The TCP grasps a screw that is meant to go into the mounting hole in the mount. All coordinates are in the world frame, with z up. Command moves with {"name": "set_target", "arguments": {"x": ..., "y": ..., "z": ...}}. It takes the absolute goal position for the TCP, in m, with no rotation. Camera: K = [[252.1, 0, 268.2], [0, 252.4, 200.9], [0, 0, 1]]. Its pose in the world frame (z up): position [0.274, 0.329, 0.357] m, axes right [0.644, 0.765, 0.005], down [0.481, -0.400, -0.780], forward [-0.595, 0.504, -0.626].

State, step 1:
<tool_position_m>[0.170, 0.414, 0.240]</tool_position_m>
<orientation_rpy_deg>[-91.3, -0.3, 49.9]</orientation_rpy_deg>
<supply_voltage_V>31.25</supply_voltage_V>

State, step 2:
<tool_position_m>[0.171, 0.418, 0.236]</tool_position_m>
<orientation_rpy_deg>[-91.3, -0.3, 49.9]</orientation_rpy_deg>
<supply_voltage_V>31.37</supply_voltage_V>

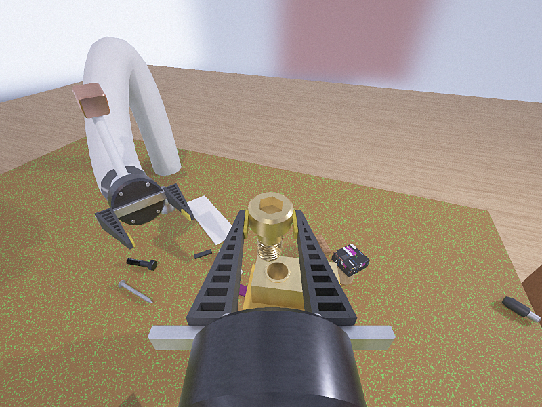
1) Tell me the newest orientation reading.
[-91.3, -0.3, 49.9]

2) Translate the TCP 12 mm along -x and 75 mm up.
{"name": "set_target", "arguments": {"x": 0.159, "y": 0.418, "z": 0.311}}
